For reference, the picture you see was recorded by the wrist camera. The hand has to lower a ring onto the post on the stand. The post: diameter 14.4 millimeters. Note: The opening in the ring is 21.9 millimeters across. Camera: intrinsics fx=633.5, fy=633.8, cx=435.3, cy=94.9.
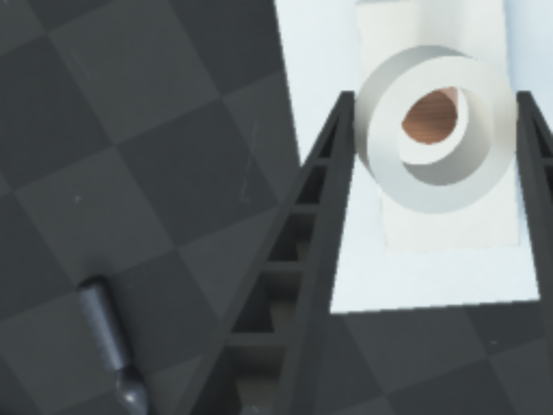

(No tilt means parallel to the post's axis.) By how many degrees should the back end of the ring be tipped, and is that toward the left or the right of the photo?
23°, toward the left.

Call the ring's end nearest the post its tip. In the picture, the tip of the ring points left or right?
left

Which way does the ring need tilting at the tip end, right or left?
Right

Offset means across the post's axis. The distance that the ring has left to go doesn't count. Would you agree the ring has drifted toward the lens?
Yes
